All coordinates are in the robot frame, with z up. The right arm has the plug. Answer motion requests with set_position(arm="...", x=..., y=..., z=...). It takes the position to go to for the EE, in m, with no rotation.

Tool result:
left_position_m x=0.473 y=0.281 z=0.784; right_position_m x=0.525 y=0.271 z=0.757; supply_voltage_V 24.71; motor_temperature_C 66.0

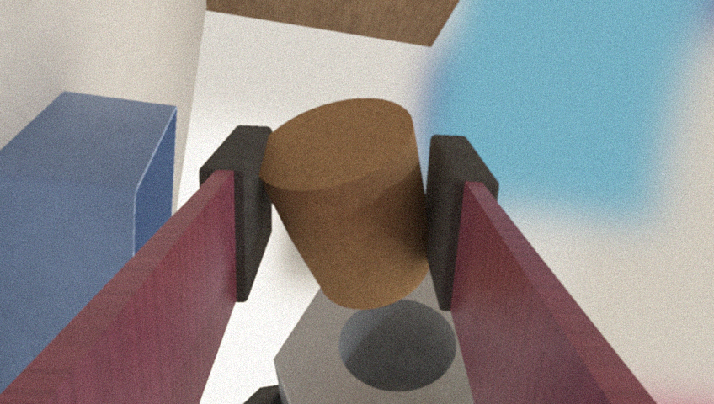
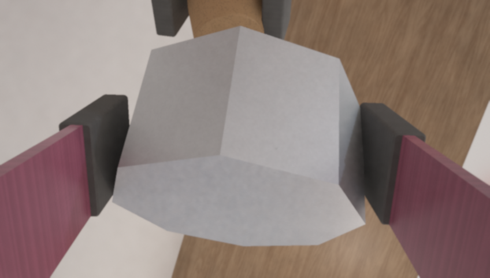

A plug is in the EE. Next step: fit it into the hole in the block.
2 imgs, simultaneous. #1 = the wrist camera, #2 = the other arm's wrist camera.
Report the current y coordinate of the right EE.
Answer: 0.271
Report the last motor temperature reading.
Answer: 66.0 C
